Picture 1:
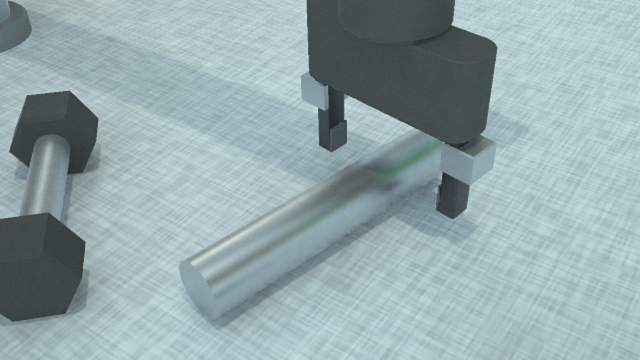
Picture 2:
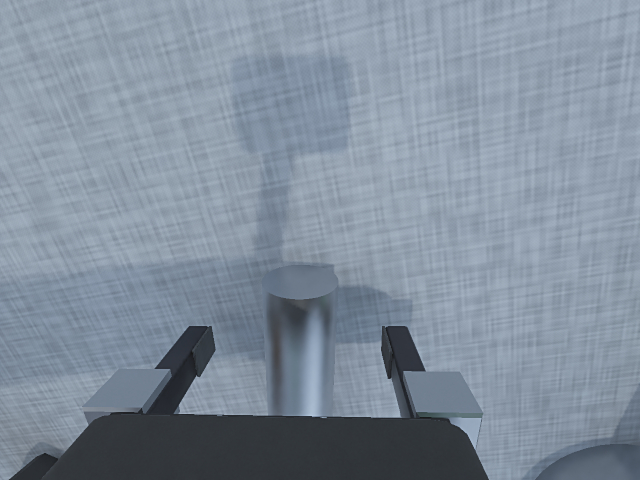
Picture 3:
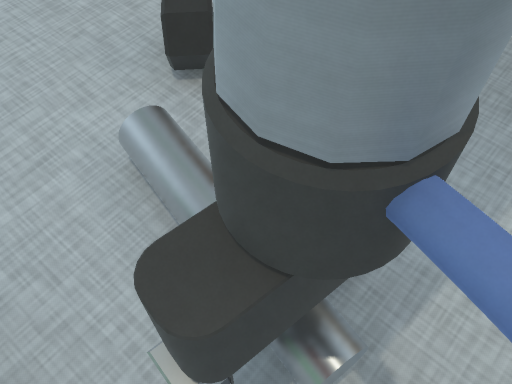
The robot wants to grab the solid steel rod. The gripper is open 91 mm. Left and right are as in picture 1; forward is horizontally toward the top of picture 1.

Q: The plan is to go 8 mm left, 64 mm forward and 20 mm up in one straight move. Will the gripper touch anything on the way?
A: Yes
